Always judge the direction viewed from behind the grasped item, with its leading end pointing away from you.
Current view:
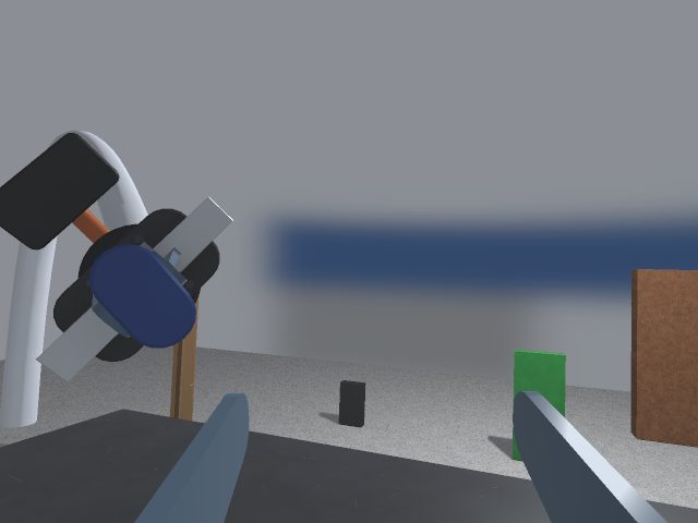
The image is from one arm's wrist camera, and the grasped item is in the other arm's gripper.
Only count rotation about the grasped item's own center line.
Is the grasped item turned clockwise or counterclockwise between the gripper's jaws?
Counterclockwise
